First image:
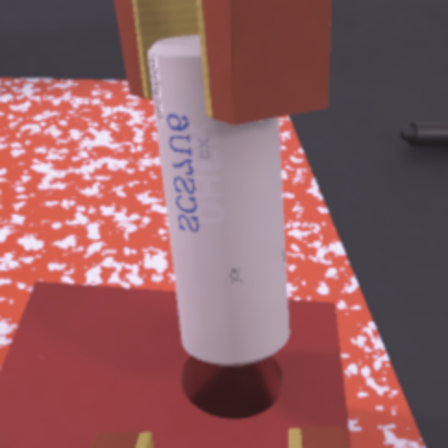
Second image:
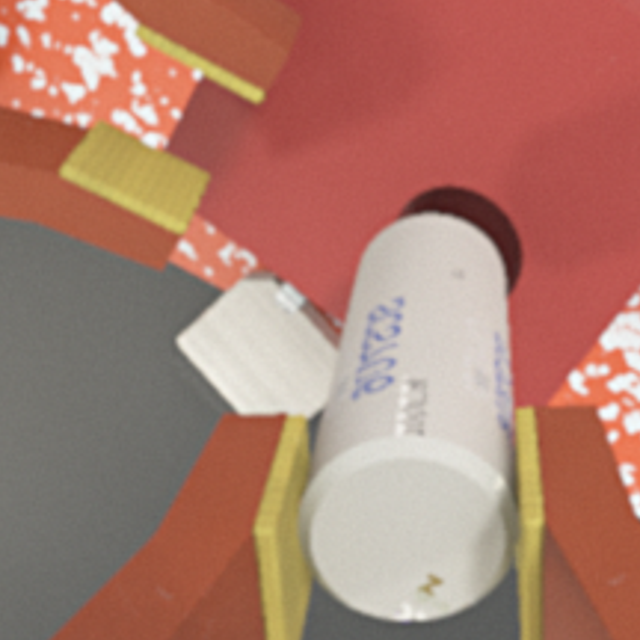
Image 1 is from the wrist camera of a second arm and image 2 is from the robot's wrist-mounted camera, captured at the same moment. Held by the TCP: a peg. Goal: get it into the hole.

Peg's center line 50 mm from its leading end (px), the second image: [417, 441]
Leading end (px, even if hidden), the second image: [431, 278]
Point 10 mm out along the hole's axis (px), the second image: [438, 271]
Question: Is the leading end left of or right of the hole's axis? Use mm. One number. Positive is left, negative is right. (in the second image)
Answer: 0
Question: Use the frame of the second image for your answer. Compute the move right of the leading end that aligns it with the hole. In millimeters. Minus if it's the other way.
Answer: 0
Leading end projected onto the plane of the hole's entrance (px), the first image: [232, 378]
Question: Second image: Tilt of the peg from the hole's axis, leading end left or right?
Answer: Left
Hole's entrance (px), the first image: [232, 377]
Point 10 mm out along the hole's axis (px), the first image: [235, 350]
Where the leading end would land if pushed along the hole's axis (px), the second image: [456, 251]
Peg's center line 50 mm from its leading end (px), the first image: [219, 136]
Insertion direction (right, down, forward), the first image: [-0.12, 0.77, 0.63]
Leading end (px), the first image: [236, 341]
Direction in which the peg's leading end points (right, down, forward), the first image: [0.04, 0.92, 0.40]
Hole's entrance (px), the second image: [456, 251]
